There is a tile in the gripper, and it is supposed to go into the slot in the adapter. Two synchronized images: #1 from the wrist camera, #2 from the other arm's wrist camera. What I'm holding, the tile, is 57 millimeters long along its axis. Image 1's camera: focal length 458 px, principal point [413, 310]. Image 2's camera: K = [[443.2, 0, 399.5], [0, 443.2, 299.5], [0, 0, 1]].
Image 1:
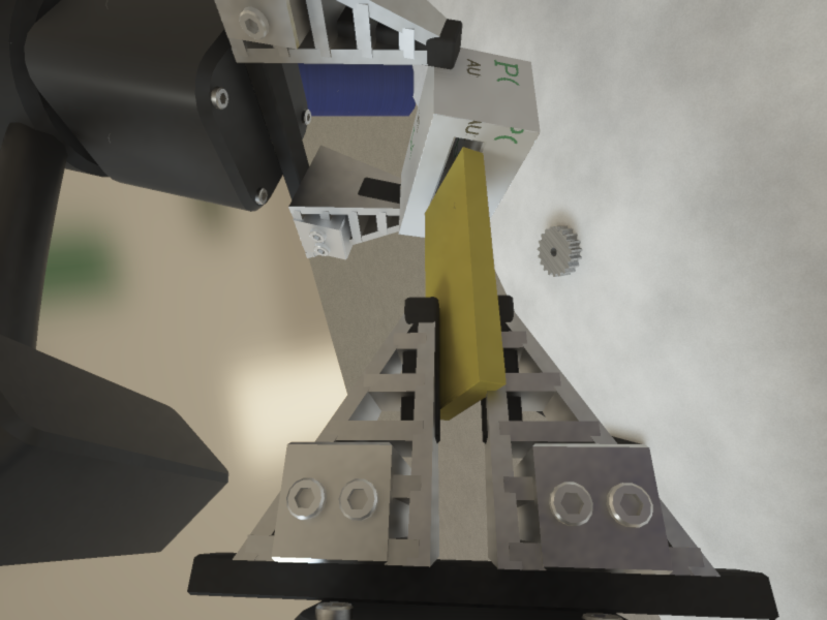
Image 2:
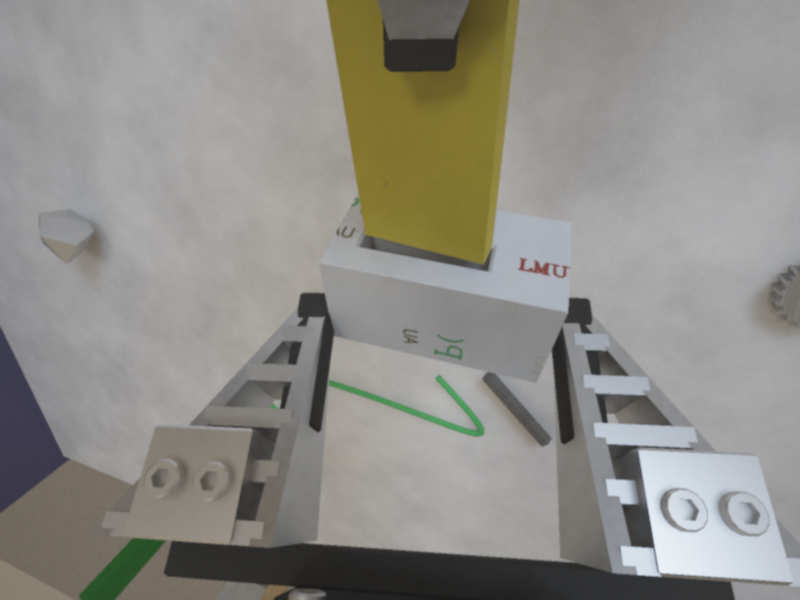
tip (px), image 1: [451, 184]
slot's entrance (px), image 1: [454, 178]
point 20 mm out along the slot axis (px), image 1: [455, 244]
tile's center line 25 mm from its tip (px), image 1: [455, 266]
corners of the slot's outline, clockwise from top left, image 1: [455, 139], [483, 143], [453, 211], [430, 207]
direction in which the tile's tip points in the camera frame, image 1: [0.00, -0.87, 0.49]
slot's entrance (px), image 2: [426, 245]
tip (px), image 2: [426, 240]
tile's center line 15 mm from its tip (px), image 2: [424, 171]
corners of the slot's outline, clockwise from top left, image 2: [369, 223], [493, 246], [488, 269], [358, 244]
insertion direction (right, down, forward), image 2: [0.01, 0.65, 0.76]
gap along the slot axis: 1.9 mm
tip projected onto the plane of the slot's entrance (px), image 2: [426, 248]
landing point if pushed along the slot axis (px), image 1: [451, 179]
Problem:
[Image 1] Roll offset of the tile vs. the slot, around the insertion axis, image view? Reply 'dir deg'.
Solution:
cw 9
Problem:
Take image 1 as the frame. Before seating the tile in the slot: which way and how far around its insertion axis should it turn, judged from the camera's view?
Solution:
counterclockwise 9°
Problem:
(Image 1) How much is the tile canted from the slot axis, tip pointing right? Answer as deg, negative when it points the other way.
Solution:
-1
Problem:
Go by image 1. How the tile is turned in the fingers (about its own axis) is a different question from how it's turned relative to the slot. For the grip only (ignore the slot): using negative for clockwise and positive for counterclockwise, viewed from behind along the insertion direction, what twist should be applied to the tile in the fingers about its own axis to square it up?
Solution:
26°
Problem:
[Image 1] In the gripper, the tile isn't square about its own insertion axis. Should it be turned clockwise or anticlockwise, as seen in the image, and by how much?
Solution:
anticlockwise, 26°
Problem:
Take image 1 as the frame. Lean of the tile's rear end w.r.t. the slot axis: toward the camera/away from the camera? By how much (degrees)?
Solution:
toward, 4 degrees
